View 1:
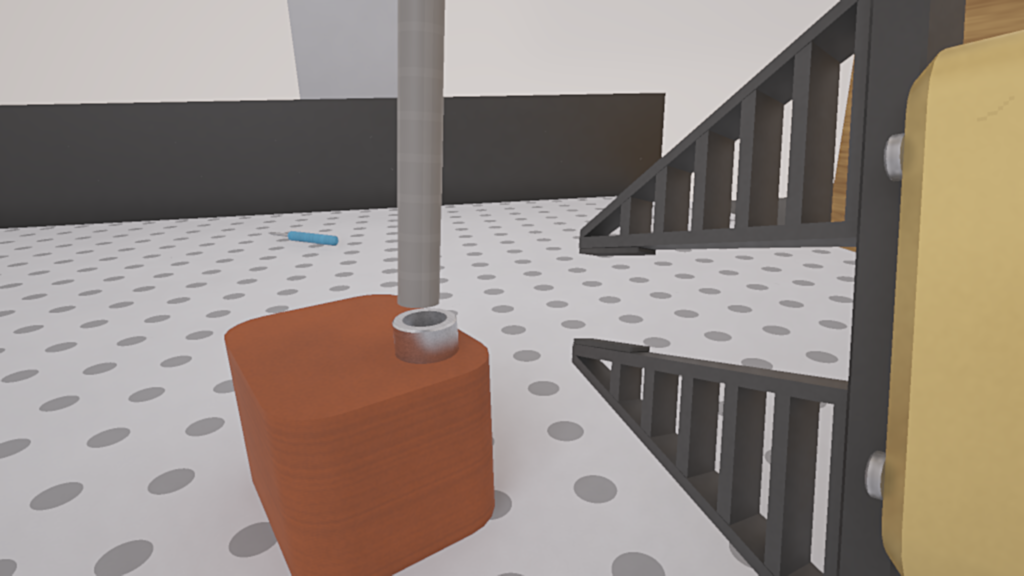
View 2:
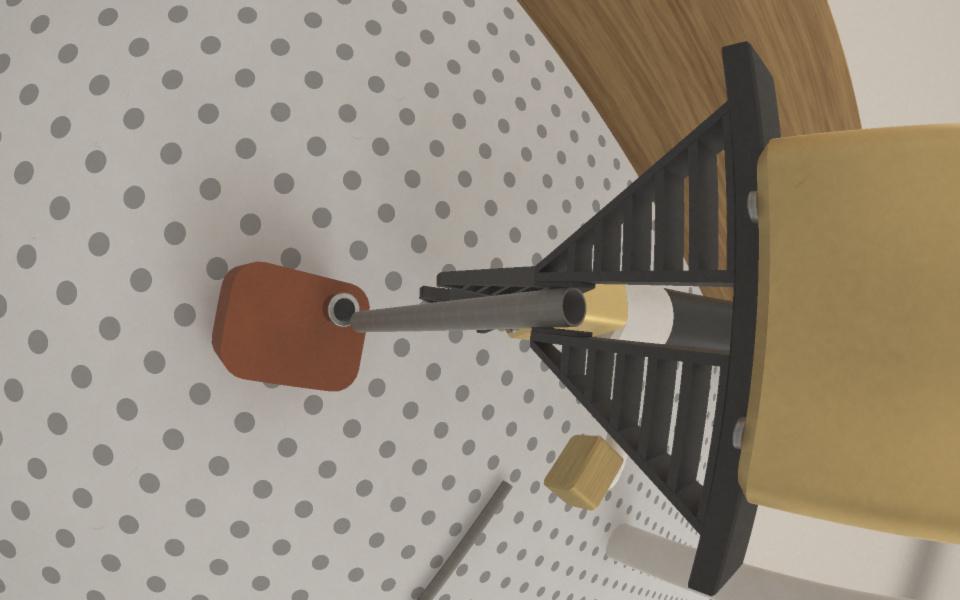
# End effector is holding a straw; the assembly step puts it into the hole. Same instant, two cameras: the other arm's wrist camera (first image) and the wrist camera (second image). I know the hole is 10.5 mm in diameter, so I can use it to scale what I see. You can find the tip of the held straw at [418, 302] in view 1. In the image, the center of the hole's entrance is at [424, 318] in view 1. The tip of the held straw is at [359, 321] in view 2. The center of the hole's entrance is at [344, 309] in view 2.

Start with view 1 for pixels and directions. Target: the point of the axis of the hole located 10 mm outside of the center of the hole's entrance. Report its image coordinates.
[421, 277]
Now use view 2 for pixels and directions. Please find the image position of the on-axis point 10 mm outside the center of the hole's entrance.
[353, 311]
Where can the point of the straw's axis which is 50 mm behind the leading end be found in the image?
[419, 317]
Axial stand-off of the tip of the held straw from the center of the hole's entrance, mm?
6.4 mm
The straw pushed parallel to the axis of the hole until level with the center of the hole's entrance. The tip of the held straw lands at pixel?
[354, 320]
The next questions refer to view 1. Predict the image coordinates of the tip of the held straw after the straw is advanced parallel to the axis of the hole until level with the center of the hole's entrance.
[420, 329]
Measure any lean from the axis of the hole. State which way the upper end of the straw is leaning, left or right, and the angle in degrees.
Right, 5 degrees
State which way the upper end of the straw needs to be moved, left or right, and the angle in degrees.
Left, 5 degrees
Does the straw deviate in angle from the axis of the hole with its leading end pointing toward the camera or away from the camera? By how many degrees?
toward, 3 degrees
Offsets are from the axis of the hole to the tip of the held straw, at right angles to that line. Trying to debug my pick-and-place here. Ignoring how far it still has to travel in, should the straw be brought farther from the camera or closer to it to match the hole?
Farther
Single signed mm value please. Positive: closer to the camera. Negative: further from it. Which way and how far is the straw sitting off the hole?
6.7
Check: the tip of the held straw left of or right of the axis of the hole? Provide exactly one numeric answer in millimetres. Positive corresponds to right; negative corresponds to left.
-1.1
